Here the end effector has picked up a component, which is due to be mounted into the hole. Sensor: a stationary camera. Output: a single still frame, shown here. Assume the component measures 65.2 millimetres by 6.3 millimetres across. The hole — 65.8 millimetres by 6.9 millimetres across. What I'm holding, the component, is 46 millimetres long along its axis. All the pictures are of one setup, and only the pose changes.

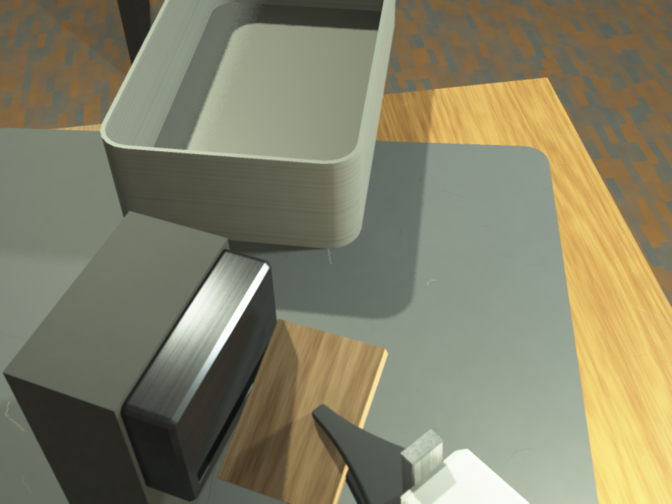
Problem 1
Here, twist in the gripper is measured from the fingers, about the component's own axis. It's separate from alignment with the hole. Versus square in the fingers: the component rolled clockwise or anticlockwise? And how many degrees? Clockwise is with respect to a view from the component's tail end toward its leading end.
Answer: 21° anticlockwise
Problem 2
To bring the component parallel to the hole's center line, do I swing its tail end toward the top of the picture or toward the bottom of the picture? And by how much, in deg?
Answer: 1° down
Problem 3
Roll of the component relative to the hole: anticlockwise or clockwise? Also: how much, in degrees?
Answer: 21° anticlockwise
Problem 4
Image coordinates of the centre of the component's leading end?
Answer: (250, 397)
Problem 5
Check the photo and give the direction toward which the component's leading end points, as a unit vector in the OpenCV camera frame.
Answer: [-0.92, -0.22, 0.32]
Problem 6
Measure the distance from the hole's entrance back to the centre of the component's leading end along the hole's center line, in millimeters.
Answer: 5

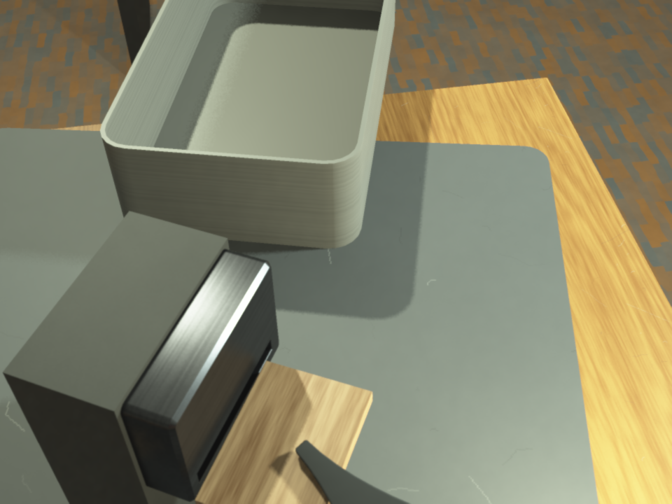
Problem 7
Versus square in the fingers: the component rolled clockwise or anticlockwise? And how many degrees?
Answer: 14° clockwise
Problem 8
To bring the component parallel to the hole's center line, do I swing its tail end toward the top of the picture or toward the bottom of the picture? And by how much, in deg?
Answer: 1° down
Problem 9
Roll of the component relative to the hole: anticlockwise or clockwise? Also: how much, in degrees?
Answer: 0°
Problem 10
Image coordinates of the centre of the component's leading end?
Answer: (233, 430)
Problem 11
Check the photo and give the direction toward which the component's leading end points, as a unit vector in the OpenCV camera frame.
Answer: [-0.94, -0.24, 0.24]
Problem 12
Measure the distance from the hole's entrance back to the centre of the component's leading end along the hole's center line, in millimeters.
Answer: 3

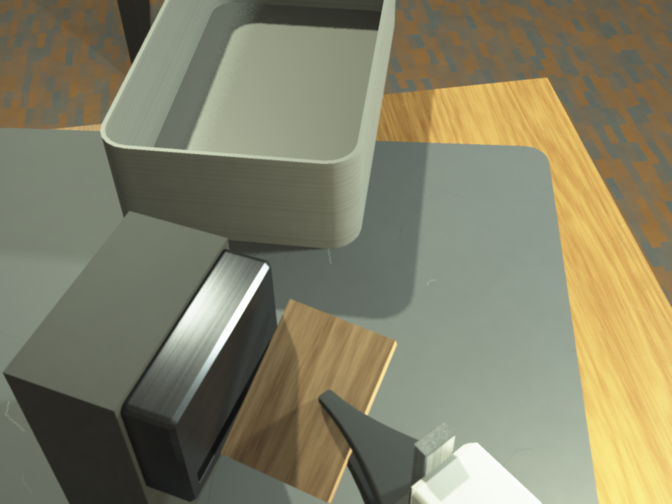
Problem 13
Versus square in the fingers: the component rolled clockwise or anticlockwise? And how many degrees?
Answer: 26° anticlockwise
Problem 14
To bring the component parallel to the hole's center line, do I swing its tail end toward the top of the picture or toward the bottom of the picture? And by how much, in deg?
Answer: 5° up
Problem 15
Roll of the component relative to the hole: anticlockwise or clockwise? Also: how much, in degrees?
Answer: 26° anticlockwise
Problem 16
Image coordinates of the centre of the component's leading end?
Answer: (257, 375)
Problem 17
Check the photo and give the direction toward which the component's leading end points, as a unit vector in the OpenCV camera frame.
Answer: [-0.90, -0.34, 0.26]
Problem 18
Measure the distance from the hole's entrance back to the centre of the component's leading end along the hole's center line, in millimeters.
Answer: 5

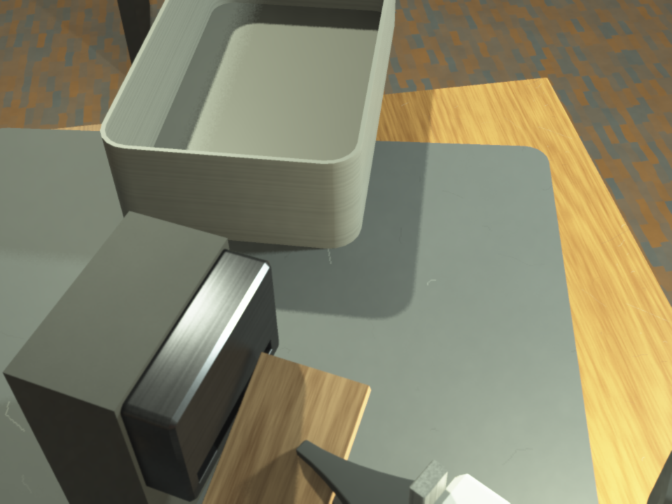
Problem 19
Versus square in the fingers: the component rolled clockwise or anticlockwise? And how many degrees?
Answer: 21° anticlockwise
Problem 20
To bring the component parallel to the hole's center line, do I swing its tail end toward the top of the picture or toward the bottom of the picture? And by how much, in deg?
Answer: 0°
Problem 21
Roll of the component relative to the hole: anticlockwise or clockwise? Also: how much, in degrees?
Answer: 21° anticlockwise
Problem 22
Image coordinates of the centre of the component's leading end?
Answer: (232, 431)
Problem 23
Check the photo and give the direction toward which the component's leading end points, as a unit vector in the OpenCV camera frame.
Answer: [-0.93, -0.25, 0.26]
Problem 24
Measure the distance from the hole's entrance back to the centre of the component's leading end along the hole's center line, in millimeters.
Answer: 2

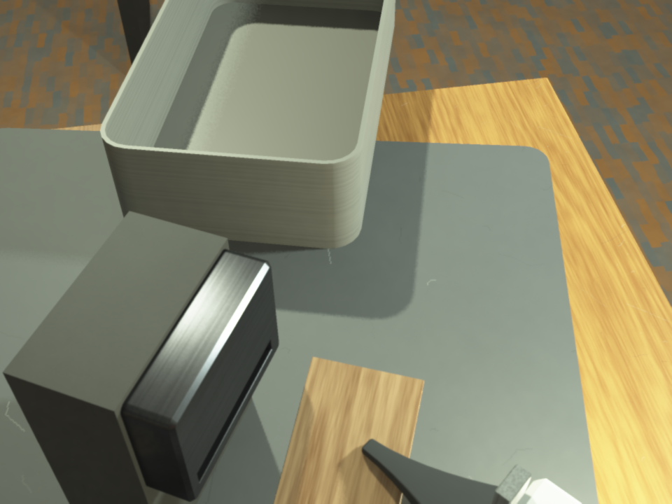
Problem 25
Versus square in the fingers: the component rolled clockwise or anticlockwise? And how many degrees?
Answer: 14° anticlockwise
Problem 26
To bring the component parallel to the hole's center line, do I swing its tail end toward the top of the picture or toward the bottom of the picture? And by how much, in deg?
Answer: 6° down
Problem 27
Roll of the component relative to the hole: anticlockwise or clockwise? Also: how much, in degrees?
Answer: 14° anticlockwise
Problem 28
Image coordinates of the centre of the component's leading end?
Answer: (292, 436)
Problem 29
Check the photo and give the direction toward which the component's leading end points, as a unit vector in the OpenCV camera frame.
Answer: [-0.97, -0.19, 0.13]
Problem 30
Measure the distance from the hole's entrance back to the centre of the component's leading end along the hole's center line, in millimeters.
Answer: 25
